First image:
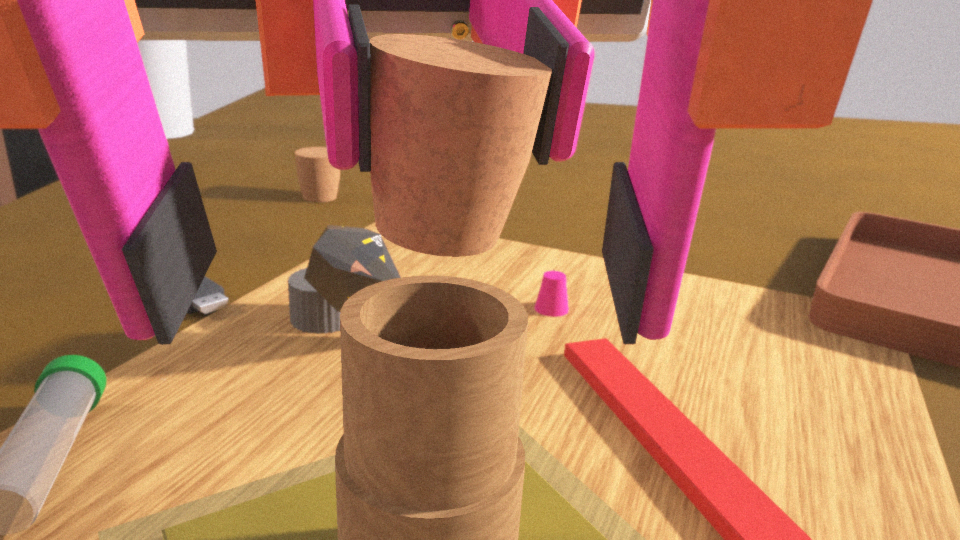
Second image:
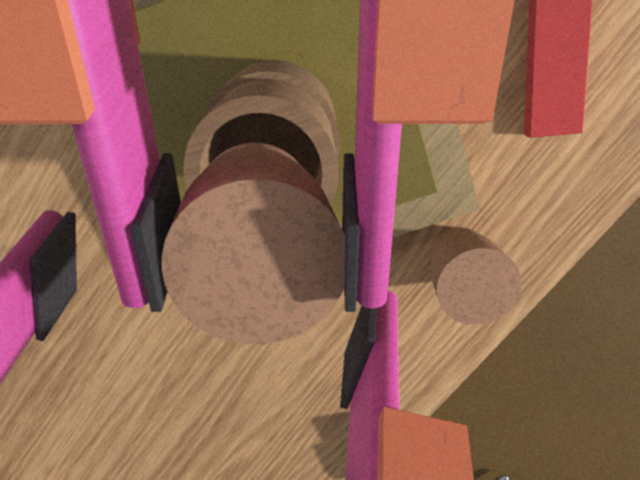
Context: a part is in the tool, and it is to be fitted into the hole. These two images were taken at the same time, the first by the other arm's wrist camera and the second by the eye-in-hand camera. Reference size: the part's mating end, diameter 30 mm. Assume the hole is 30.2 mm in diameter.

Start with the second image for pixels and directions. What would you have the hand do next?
Tilt the part's rear end 6 deg to the left and 3 deg toward the viewer, pivoting on its leading end. Then push it straight in.
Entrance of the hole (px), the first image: (435, 312)
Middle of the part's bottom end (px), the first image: (437, 229)
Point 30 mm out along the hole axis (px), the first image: (439, 169)
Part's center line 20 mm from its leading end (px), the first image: (451, 128)
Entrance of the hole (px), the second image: (261, 174)
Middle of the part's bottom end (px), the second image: (255, 195)
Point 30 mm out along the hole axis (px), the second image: (250, 213)
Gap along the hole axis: 1.8 cm
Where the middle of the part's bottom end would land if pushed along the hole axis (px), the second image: (261, 174)
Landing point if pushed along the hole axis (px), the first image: (434, 312)
